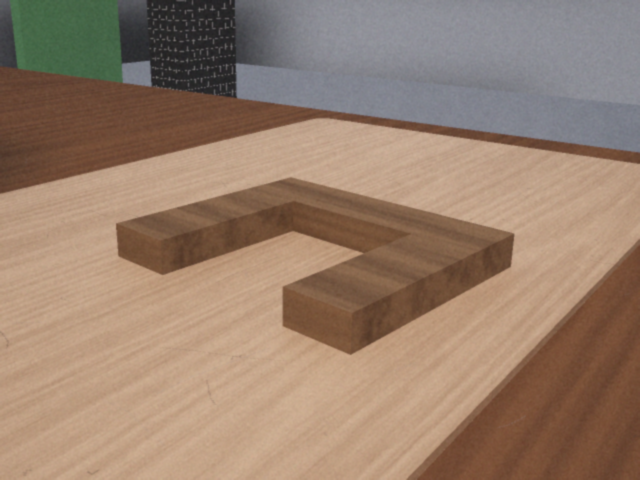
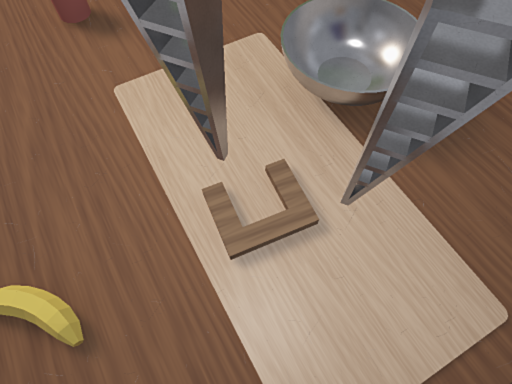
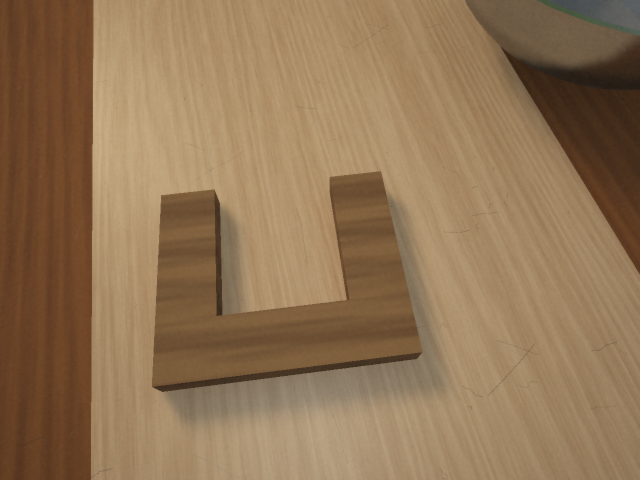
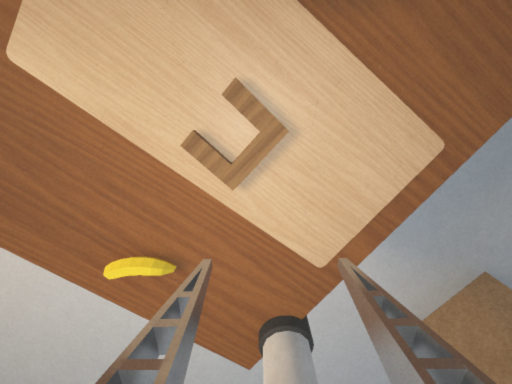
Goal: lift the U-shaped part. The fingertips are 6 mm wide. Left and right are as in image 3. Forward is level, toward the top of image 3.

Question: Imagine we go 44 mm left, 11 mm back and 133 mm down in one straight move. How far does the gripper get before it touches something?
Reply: All the way
